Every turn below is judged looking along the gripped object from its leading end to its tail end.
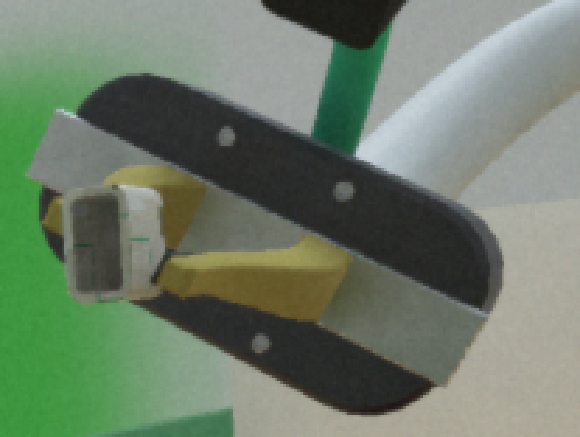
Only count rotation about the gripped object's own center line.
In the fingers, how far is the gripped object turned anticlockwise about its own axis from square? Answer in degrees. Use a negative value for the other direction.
31.5
